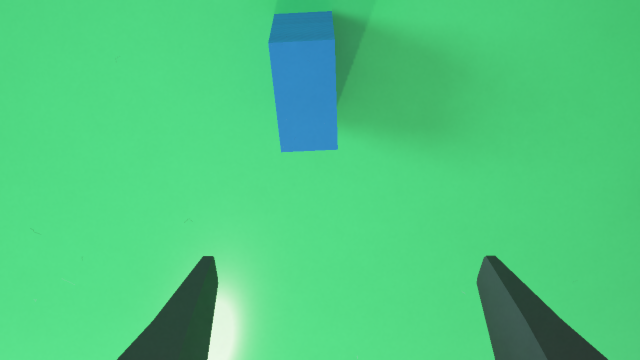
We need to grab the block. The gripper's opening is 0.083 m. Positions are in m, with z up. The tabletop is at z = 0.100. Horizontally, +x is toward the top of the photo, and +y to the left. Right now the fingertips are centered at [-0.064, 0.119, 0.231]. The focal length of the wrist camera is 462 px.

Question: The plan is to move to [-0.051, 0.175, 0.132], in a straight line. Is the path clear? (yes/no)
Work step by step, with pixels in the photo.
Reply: Path of the gripper's tip: [348, 268] to [217, 88]
Height above the table: 0.131 m to 0.032 m
After 0.107 m, a finger hits the block at [314, 88].
Answer: no
